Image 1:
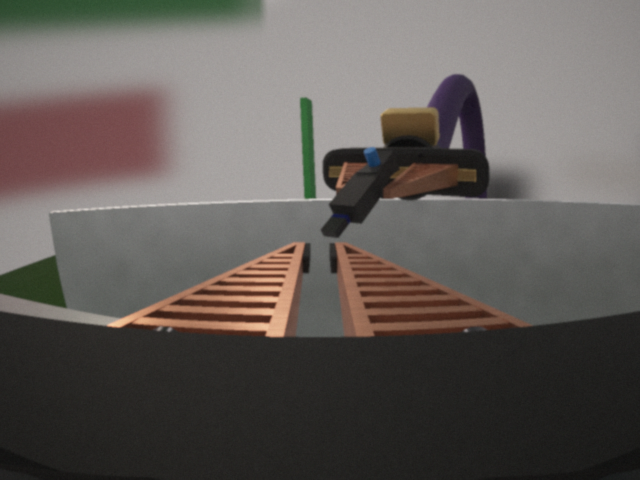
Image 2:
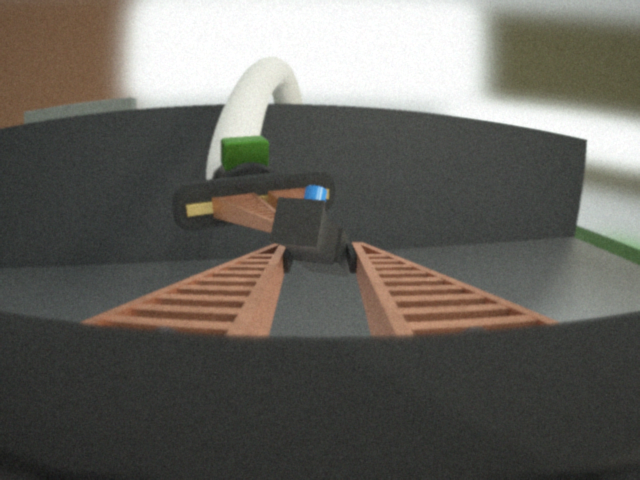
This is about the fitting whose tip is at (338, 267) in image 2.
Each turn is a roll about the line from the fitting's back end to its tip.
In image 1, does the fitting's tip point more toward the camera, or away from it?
Toward

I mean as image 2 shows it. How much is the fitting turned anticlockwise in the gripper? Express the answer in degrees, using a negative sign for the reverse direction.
-10

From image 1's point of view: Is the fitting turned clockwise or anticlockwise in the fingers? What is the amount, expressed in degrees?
Anticlockwise, 10 degrees

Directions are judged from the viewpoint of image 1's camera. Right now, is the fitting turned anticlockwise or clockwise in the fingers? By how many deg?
Anticlockwise, 10 degrees
